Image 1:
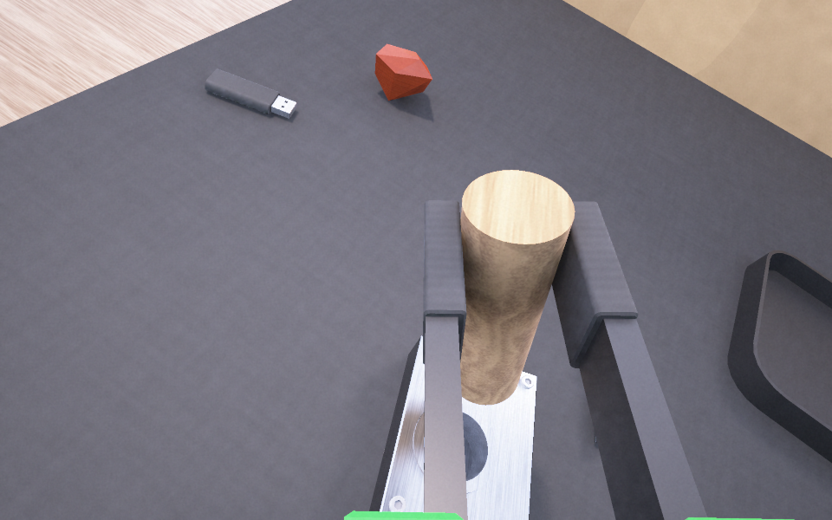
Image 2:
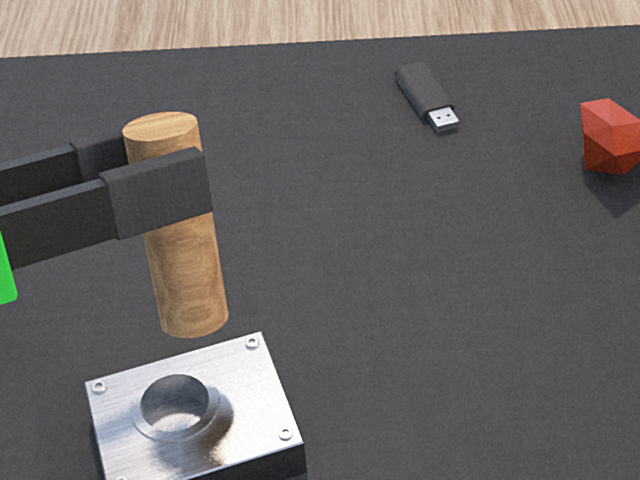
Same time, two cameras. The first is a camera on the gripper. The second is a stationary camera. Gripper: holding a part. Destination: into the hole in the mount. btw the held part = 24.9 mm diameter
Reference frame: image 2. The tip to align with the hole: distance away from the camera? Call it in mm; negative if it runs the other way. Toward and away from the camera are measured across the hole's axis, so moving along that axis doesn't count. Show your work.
Image 2: tip at (194, 319), hole at (174, 401)
Image 1: tip at (483, 371), hole at (456, 444)
Let g be the gap along the axis, d the offset away from image 2's camera, and s the offset to the right in image 2
s ≈ 14.2 mm
In image 2 it looks 27.3 mm out along the axis: 0.59 g + 0.81 d - 0.02 s = 27.3
In image 1 it looks 21.0 mm out along the axis: 0.42 g - 0.59 d + 0.69 s = 21.0
Solving: g = 36.8 mm, d = 7.2 mm
So: -7.2
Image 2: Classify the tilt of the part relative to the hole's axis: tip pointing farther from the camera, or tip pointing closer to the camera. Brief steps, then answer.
If it were straight, the part would be seen about 40° from end-on
It's seen about 58° from end-on
Its rear end leans 58 - 40 = 18° farther from the camera, so its tip points closer to the camera
So: closer
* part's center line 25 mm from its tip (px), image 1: (491, 331)
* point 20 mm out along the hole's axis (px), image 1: (476, 431)
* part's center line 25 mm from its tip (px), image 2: (184, 260)
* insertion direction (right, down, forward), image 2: [0.04, 0.69, 0.72]
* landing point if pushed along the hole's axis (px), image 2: (207, 378)
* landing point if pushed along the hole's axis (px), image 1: (447, 403)
